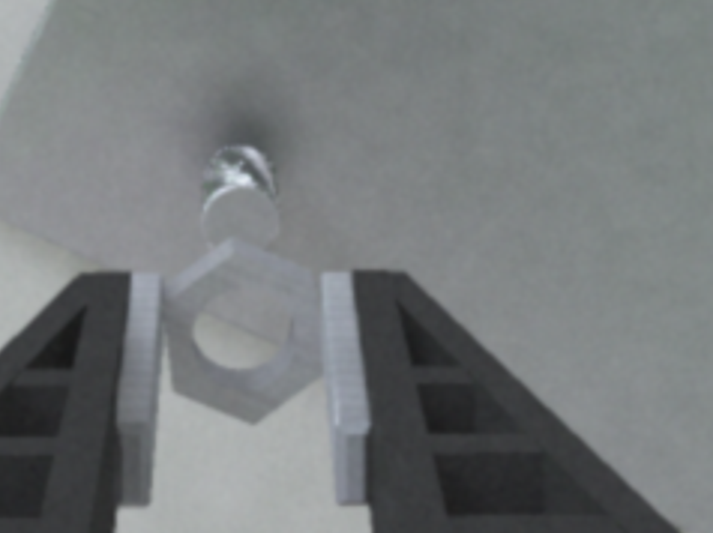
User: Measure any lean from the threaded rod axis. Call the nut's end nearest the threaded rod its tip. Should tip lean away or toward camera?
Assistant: toward

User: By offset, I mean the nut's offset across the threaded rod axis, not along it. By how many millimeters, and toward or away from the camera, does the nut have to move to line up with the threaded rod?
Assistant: 0.8 mm away from the camera.
